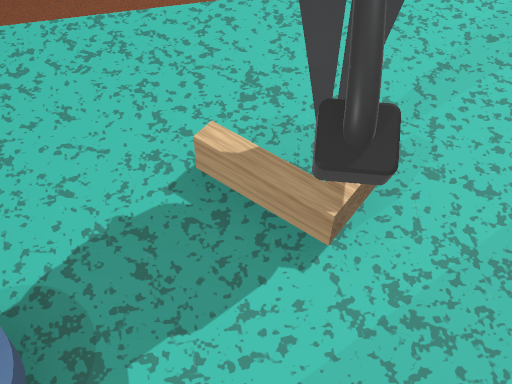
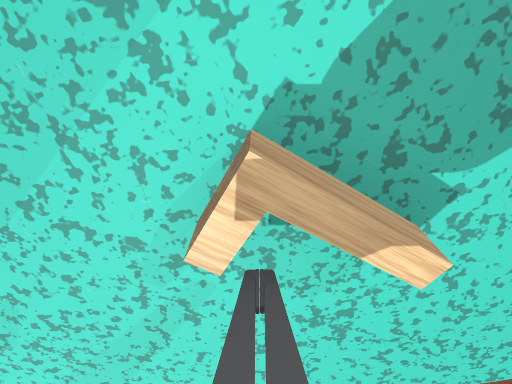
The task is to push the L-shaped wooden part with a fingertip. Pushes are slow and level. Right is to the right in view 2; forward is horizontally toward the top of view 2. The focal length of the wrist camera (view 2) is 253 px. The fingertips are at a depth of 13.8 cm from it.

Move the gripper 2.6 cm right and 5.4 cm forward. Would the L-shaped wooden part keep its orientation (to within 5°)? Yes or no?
No

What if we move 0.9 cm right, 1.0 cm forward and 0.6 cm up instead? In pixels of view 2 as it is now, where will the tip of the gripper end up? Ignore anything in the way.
(278, 267)

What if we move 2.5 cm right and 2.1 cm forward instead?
(309, 243)

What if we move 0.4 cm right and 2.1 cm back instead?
(266, 299)

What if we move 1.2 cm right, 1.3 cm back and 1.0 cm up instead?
(281, 304)
